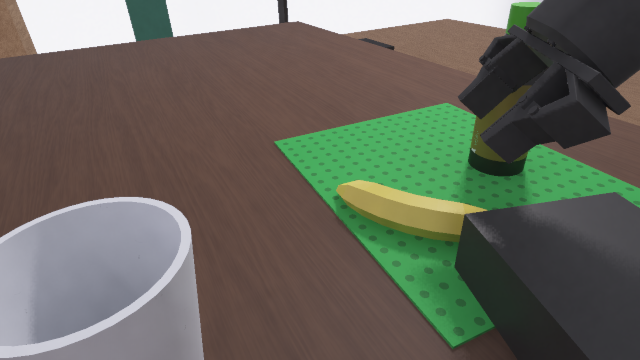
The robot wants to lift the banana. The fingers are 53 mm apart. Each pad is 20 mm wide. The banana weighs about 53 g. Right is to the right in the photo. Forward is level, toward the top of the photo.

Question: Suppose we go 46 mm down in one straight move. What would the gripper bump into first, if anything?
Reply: The box
